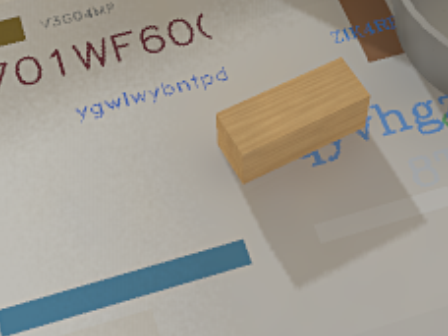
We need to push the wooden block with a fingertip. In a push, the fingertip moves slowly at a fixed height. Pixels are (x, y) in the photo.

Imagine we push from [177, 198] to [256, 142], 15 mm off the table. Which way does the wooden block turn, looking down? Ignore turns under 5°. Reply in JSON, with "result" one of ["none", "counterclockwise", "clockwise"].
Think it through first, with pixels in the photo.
In the photo, it goes mostly right.
The center of mass is at [292, 120].
The push's line passes through the center of mass.
Pushing right, through the center of mass, slides it with almost no turn.
Answer: {"result": "none"}
